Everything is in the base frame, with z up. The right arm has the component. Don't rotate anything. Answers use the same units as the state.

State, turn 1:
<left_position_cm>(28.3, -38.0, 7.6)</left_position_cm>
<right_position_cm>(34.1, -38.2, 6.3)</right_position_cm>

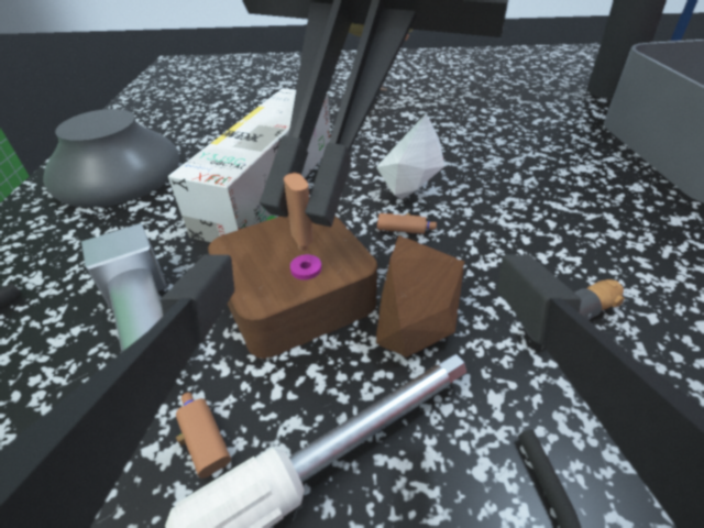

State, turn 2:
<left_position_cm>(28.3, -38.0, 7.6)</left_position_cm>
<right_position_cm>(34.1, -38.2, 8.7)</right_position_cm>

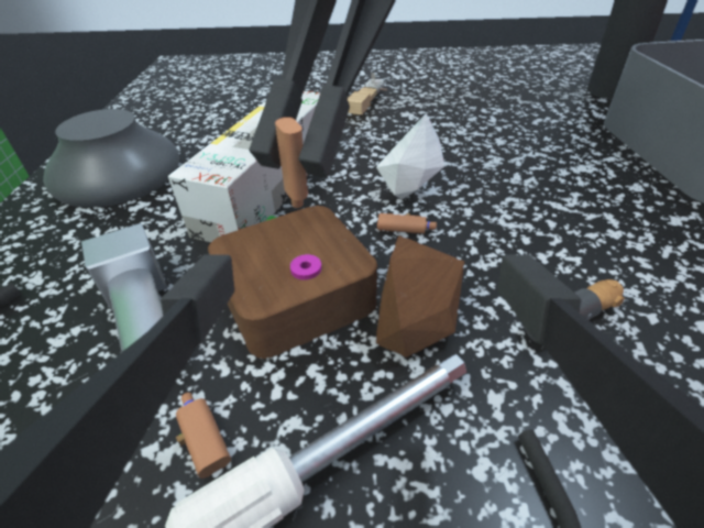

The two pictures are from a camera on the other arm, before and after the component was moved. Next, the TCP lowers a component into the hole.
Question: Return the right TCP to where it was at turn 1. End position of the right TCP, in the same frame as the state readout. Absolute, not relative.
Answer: (34.1, -38.2, 6.3)

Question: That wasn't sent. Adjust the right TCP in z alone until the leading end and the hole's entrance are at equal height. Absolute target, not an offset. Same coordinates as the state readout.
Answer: (34.1, -38.2, 5.3)

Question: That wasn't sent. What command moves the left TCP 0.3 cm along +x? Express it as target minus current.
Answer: (0.3, 0.0, 0.0)
